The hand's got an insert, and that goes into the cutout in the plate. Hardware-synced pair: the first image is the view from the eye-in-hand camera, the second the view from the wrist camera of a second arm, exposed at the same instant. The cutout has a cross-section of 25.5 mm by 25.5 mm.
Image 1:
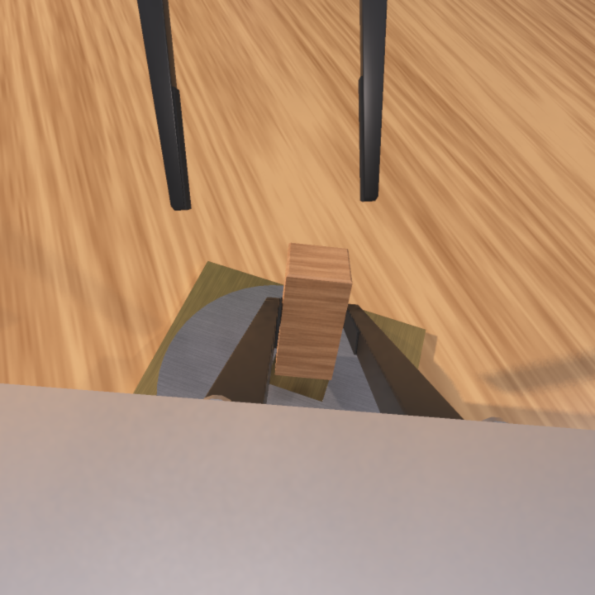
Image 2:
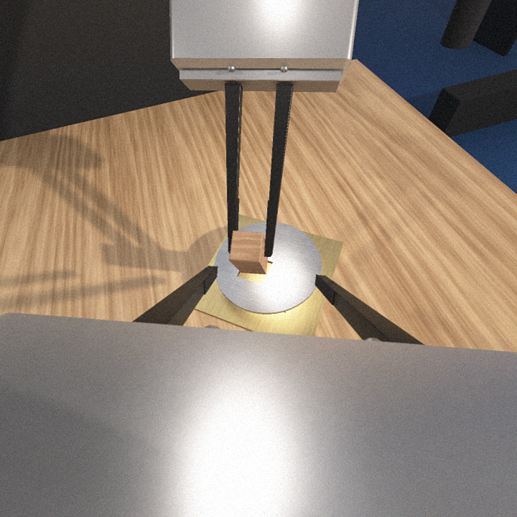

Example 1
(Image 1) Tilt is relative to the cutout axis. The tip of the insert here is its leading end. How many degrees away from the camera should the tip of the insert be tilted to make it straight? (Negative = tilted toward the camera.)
20°

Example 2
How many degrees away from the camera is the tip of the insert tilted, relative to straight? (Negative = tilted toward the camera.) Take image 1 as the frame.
-20°

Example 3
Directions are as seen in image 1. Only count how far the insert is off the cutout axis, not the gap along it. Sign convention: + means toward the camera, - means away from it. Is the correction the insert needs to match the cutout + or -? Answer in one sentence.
The correction is -.

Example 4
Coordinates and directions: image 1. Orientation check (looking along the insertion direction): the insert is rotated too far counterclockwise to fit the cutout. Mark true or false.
True
